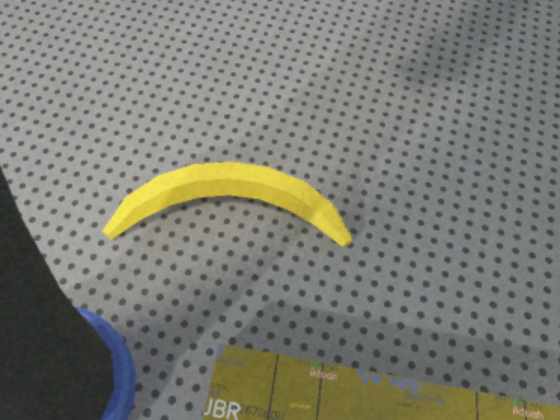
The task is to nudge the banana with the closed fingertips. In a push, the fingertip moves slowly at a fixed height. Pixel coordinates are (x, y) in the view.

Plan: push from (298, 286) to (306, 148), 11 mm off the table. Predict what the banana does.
It slides, and turns counterclockwise by about 45° (seen from above).
